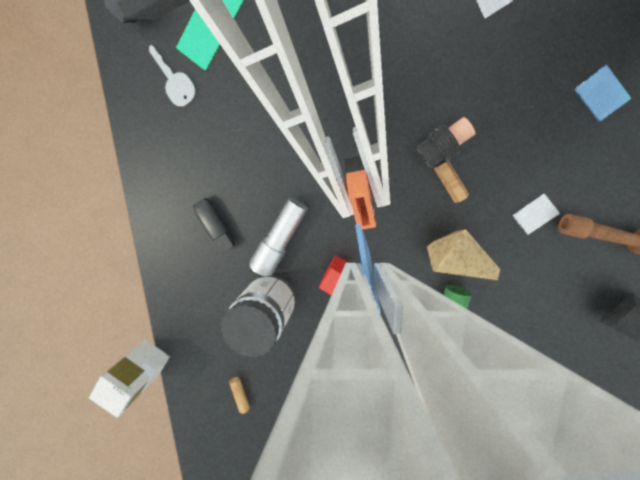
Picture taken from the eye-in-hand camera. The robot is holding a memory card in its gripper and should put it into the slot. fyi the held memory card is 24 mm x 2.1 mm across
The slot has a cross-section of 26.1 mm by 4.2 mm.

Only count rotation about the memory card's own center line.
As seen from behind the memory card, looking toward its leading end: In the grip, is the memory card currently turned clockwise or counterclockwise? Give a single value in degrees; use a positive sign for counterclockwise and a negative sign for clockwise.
17
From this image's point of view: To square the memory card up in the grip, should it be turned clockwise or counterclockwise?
Clockwise
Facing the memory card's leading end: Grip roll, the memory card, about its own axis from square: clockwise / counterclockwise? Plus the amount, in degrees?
Clockwise, 17°
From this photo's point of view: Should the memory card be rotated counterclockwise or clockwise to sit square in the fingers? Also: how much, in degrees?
Clockwise, 17°
